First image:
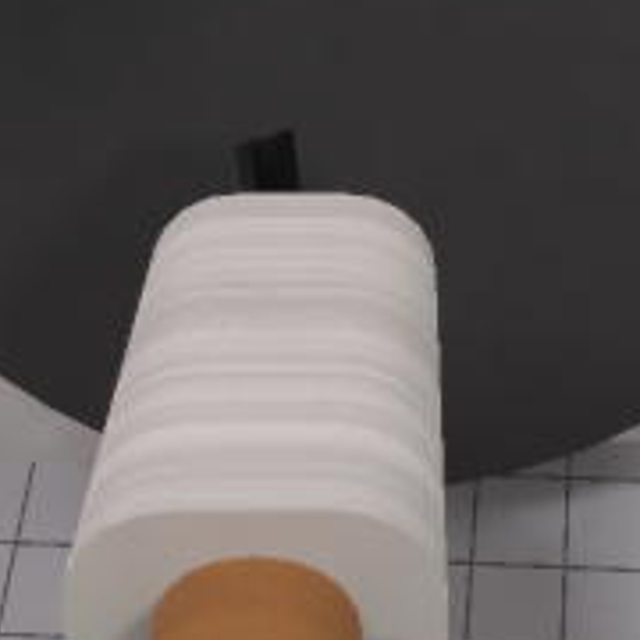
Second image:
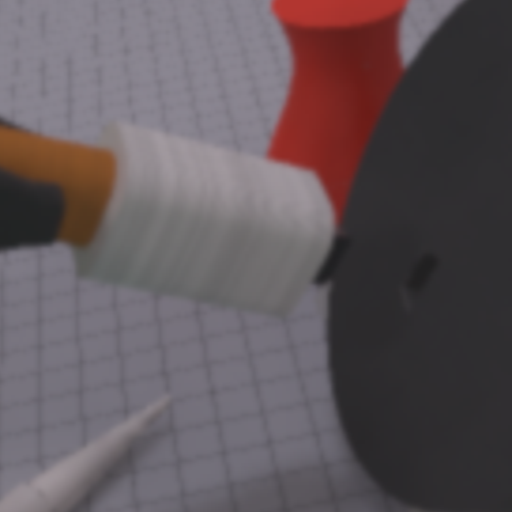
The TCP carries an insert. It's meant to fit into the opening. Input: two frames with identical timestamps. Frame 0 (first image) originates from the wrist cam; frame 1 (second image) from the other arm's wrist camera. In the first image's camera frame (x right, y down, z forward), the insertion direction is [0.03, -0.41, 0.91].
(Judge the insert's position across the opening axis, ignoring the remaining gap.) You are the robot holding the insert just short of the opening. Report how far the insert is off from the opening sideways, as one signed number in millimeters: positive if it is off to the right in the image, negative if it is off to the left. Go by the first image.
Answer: +5.7 mm
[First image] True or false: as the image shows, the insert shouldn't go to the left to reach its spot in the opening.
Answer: False
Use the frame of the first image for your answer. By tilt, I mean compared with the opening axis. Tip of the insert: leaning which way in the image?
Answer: Left
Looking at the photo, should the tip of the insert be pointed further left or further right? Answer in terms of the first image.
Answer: It should be pointed further right.
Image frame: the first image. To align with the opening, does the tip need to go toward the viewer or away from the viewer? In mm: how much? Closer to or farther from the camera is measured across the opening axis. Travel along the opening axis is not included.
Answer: Away, 4.6 mm
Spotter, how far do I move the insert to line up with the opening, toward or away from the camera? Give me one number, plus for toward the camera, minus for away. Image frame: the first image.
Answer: -4.6 mm
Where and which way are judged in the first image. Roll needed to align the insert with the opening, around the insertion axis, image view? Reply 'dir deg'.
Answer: ccw 4.5
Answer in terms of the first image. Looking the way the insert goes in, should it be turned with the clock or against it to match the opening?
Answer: Against it
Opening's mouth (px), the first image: (268, 188)
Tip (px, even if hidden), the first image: (302, 274)
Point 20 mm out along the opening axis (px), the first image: (240, 273)
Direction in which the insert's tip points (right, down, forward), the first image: [-0.04, -0.45, 0.89]
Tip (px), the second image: (334, 253)
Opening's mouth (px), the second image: (417, 276)
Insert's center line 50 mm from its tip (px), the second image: (108, 202)
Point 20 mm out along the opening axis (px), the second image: (341, 251)
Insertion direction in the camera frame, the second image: [0.82, 0.23, 0.52]
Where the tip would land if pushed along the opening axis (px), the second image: (433, 285)
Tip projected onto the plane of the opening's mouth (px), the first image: (330, 166)
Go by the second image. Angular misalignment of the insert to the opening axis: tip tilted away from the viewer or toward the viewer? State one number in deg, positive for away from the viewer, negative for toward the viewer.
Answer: 2.1
